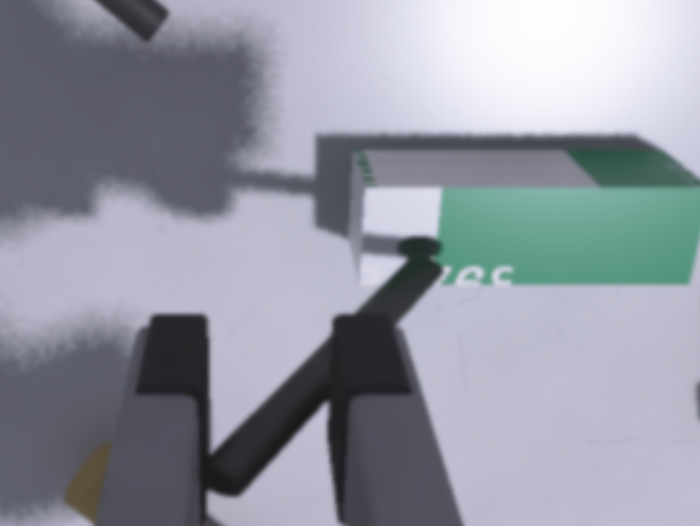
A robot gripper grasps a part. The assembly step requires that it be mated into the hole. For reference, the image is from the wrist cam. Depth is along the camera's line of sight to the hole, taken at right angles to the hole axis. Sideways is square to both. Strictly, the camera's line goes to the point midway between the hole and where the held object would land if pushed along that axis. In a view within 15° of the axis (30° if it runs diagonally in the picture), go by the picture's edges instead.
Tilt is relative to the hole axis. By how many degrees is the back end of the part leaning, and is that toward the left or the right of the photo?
27°, toward the left.
